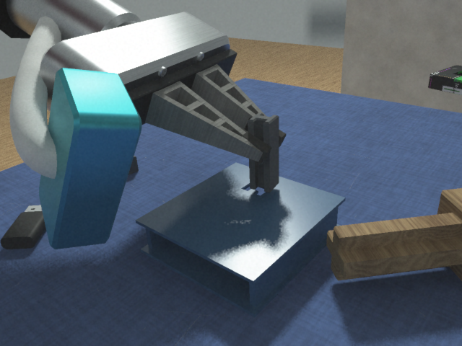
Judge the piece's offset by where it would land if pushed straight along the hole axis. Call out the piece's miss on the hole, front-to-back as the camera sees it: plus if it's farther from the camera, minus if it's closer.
-3.1 mm
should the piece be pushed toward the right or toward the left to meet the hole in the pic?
toward the left
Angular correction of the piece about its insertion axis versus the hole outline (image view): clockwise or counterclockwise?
clockwise
